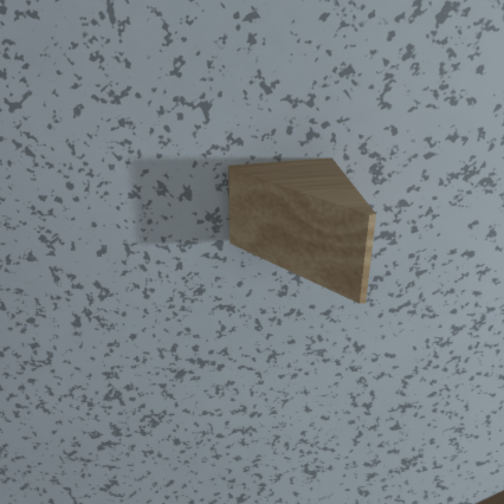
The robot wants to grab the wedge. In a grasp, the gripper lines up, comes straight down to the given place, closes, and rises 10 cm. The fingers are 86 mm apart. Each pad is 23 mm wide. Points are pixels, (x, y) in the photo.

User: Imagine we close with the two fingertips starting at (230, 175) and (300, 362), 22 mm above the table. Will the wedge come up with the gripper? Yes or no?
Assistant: No
